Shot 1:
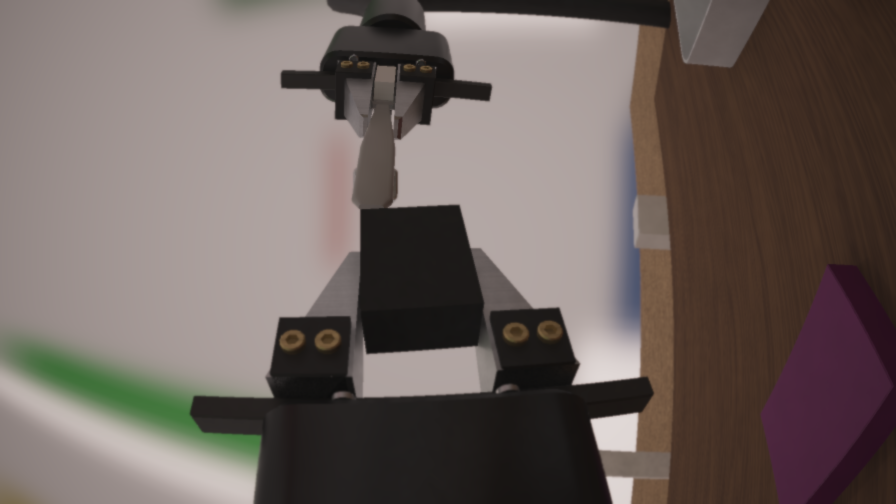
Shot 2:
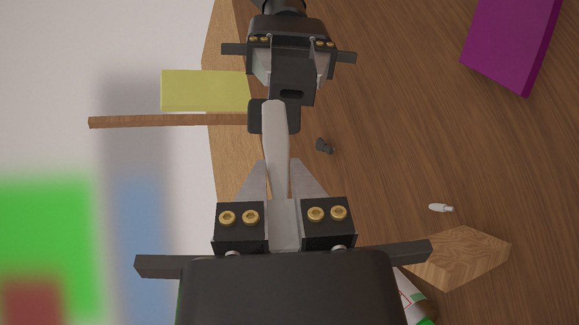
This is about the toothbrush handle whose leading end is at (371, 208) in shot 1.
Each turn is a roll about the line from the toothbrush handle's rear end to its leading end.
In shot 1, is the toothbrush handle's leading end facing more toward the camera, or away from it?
Toward
